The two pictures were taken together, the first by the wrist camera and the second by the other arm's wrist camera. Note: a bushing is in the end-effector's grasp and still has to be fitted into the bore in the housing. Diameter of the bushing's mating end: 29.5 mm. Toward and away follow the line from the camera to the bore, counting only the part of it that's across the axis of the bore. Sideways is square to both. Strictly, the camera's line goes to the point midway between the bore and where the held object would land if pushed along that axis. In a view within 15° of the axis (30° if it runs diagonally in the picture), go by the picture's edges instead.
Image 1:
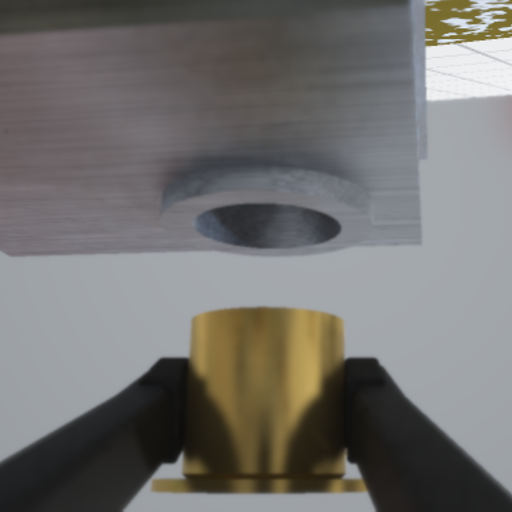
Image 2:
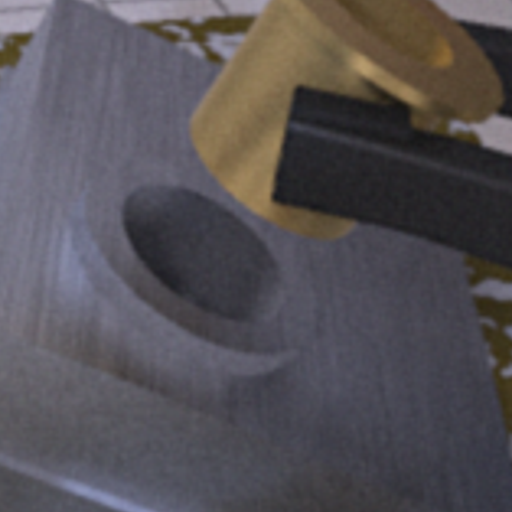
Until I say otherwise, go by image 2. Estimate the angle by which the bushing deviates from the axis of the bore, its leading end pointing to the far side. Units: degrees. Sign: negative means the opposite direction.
1

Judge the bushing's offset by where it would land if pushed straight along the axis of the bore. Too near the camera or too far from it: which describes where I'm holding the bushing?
Too near the camera.

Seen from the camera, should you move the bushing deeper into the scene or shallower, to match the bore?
Deeper
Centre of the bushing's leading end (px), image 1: (268,322)
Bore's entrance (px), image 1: (267,228)
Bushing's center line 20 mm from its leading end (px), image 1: (265,430)
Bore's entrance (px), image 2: (205,250)
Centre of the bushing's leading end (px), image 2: (275,167)
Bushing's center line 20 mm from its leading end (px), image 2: (348,68)
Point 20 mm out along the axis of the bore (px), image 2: (271,159)
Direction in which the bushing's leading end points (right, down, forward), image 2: [-0.42, 0.61, 0.67]
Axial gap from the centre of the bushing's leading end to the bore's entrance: 19.6 mm
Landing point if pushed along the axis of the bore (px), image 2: (209,256)
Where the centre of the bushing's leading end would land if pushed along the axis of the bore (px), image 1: (271,226)
